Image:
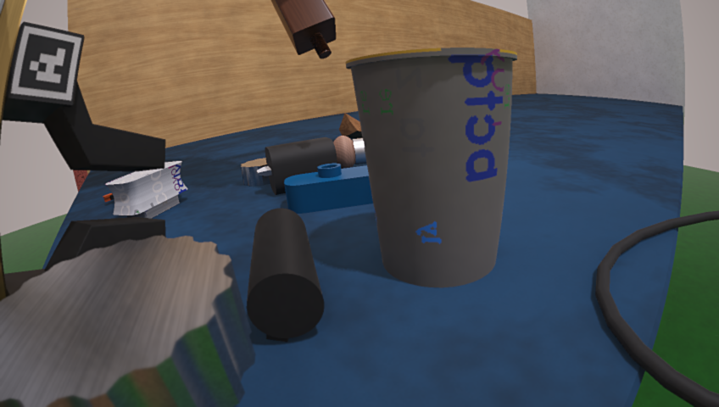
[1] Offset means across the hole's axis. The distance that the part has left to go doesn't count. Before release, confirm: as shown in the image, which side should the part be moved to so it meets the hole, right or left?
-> Left
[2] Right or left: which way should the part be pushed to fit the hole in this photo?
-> It should be pushed to the left.
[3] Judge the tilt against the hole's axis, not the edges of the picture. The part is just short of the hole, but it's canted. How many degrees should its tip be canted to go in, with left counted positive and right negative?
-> +19.1°
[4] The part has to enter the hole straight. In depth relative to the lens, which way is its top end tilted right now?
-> Away from the lens
